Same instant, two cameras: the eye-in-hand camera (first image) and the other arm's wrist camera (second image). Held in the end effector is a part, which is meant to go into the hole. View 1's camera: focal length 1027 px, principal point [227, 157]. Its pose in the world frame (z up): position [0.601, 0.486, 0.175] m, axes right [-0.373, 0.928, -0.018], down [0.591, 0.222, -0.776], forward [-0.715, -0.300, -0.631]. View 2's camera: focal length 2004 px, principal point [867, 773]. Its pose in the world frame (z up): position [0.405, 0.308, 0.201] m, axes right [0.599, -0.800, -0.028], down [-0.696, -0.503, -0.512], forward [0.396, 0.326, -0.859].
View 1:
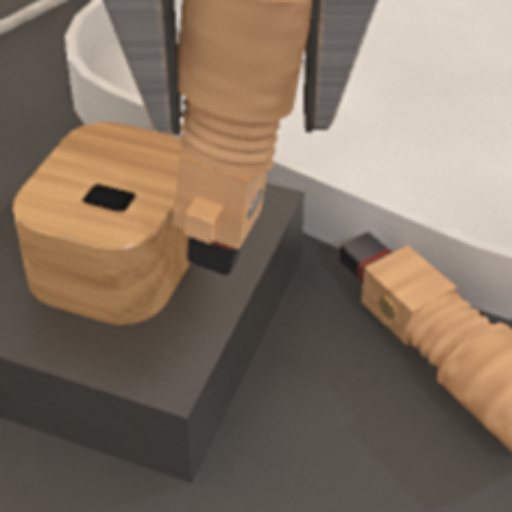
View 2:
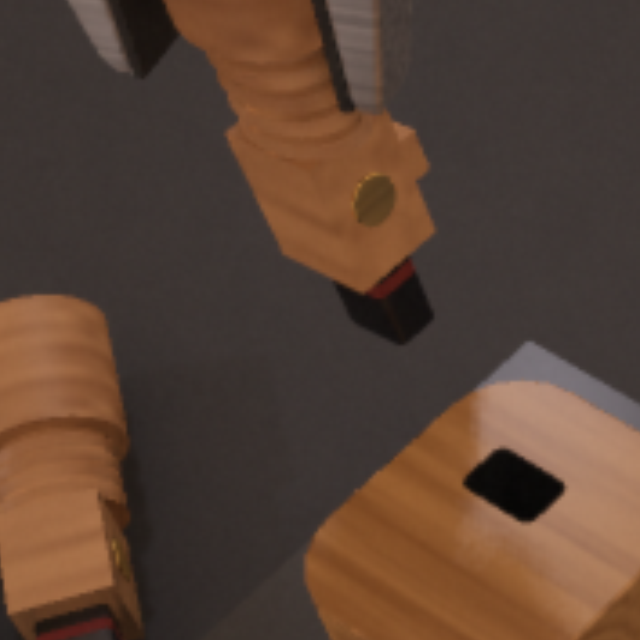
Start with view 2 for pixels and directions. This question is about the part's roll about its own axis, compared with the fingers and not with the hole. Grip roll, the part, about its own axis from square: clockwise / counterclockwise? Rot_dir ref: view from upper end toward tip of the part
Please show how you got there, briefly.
Across its tip, its midline runs from [375, 334] to [410, 304]
Square in the fingers, that would run from [383, 336] to [402, 302]
So it's rolled about 22° clockwise
Final answer: clockwise
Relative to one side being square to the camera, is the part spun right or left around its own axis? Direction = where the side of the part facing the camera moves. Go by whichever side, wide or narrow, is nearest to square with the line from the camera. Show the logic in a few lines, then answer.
Across its tip, its midline runs from [375, 334] to [410, 304]
Square to the camera, that would run from [370, 328] to [416, 310]
So it's rolled about 29° right
Final answer: right
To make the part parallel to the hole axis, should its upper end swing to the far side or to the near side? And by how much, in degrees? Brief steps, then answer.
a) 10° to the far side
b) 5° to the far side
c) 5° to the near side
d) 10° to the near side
Tip at [393, 319]
30 mm back along its center line: [282, 67]
If it were straight, that would be at [314, 78]
The difference has a component of 20.4 px to the far side
At about 7.46 px/mm, that's 20.4 / 7.46 = 2.7 mm
Its upper end leans asin(2.7 / 30) = 5° that way, so its tip points to the near side
Final answer: c
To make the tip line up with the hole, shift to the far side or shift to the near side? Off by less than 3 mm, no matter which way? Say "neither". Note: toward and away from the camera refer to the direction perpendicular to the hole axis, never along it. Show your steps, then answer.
View 2: tip at [393, 319], hole at [514, 485]
View 1: tip at [212, 259], hole at [109, 197]
Let g be the gap along the axis, d the offset away from view 2's camera, and s the offset to the right in view 2
s ≈ -6.5 mm
In view 2 it looks 19.0 mm out along the axis: 0.65 g + 0.76 d + 0.02 s = 19.0
In view 1 it looks -12.5 mm out along the axis: 0.76 g - 0.6 d - 0.27 s = -12.5
Solving: g = 0.7 mm, d = 24.6 mm
Final answer: near side
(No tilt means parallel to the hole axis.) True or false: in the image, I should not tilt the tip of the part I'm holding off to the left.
False
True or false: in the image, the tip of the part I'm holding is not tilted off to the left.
True
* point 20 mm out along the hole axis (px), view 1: [98, 109]
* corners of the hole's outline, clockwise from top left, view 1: [94, 182], [138, 193], [124, 214], [79, 202]
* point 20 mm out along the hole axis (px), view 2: [473, 339]
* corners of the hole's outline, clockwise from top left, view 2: [457, 483], [500, 443], [571, 486], [528, 527]
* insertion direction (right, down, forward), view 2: [0.03, 0.51, 0.86]
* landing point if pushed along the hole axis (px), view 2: [394, 323]
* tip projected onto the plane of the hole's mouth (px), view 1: [212, 262]
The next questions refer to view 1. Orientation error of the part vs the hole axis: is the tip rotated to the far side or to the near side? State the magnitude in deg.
far side, 3°
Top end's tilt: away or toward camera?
toward
